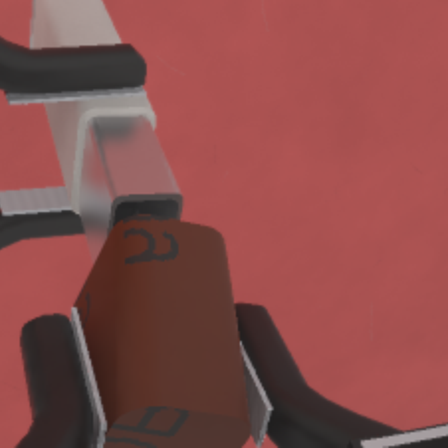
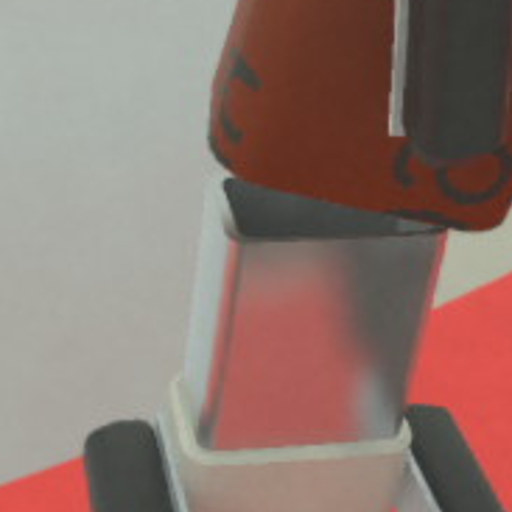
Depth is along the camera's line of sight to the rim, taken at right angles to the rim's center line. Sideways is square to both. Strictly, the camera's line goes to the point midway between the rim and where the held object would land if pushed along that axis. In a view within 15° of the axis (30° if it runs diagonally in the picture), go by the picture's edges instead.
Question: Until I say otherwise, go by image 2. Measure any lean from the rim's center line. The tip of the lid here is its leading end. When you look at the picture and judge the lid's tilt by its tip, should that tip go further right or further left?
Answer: The tip should go further right.
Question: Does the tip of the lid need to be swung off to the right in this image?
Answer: Yes.
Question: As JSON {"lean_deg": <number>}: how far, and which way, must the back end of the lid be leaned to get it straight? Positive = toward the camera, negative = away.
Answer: {"lean_deg": -5}
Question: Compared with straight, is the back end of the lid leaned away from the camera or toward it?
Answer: Toward the camera
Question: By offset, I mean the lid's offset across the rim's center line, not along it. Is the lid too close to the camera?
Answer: No.
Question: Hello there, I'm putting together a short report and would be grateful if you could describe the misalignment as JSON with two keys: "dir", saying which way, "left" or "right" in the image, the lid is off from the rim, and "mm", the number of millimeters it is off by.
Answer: {"dir": "right", "mm": 1.6}
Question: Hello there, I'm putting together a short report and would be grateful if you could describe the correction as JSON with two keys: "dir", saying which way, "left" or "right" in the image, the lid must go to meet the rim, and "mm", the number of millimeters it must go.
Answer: {"dir": "left", "mm": 1.6}
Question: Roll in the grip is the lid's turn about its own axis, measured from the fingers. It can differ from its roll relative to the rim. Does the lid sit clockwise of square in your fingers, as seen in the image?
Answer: Yes
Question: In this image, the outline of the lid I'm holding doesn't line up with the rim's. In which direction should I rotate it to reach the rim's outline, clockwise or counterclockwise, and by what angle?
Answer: Counterclockwise, 12°.
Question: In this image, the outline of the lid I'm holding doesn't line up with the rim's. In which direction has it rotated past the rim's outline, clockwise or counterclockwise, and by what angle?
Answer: Clockwise, 12°.
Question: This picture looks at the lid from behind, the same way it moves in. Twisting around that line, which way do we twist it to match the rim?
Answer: Counterclockwise.
